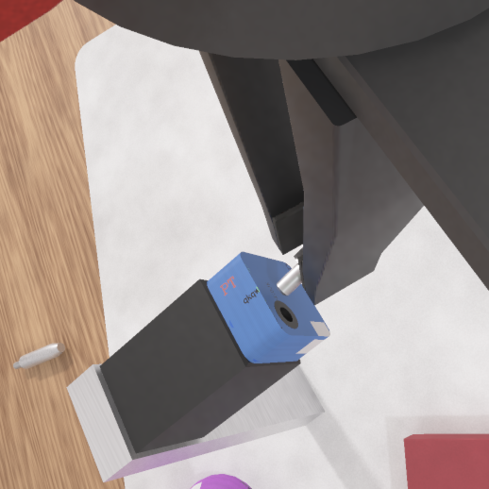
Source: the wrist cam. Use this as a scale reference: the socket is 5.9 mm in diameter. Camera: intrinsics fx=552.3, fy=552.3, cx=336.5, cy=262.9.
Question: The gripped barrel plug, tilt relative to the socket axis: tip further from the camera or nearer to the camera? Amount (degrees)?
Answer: 11.8° nearer
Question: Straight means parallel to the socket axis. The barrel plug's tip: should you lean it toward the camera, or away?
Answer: away
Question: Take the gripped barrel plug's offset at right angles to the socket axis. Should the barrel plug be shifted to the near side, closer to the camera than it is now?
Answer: Yes
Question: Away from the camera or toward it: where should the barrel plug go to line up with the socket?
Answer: Toward it
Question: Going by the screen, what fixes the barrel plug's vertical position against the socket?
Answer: Bring it lower
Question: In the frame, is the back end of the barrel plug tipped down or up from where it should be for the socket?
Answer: up
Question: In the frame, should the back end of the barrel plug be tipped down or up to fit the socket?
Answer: down
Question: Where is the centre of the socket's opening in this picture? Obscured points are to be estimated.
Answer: [286, 314]
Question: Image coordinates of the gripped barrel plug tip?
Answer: [280, 291]
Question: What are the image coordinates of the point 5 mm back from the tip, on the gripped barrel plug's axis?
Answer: [291, 280]
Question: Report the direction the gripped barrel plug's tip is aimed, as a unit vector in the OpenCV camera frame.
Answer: [-0.72, 0.69, 0.07]
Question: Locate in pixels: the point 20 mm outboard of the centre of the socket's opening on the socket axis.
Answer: [333, 277]
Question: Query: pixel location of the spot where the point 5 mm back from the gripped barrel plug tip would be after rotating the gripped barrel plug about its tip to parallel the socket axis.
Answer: [292, 282]
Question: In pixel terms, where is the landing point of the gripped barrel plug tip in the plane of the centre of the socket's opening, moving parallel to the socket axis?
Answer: [274, 296]
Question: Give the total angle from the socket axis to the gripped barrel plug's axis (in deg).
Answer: 12.8
